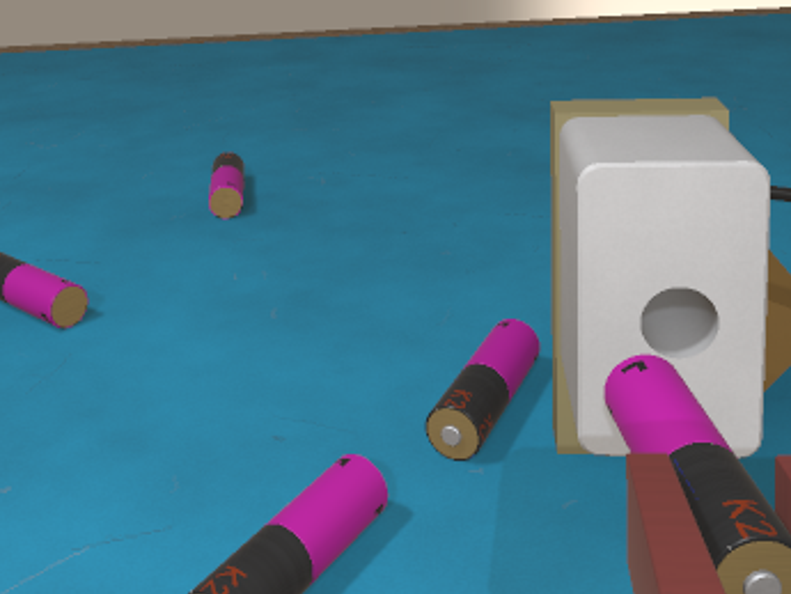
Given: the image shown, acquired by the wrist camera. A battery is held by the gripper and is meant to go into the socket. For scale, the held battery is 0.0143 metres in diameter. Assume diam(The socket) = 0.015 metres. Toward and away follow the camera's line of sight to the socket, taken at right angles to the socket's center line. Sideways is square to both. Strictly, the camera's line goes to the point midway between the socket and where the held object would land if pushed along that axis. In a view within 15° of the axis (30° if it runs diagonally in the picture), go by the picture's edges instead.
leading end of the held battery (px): (642, 389)
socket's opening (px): (679, 323)
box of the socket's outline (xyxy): [640, 287, 718, 358]
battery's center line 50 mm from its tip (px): (760, 585)
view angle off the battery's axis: 34 degrees
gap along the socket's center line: 16.6 mm
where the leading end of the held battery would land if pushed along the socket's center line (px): (627, 346)
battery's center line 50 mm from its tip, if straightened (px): (709, 584)
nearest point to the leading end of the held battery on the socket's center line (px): (699, 365)
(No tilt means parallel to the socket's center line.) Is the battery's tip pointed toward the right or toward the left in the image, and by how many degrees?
Toward the left, 7°
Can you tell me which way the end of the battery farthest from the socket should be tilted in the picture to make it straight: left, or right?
Left
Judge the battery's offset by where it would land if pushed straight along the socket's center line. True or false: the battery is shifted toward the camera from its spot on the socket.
False
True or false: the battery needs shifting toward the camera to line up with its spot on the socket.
True
